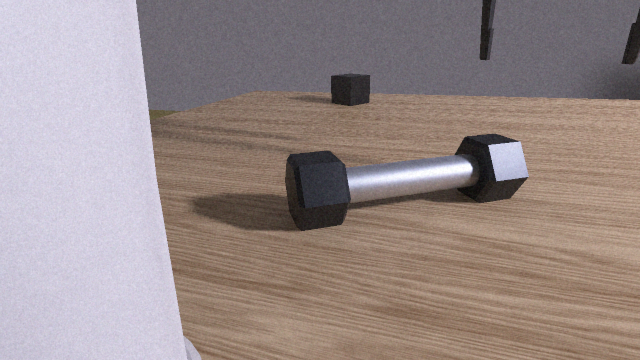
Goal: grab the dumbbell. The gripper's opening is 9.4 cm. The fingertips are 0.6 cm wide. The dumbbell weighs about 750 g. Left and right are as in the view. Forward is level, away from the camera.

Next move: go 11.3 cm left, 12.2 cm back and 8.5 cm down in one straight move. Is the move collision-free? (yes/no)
no
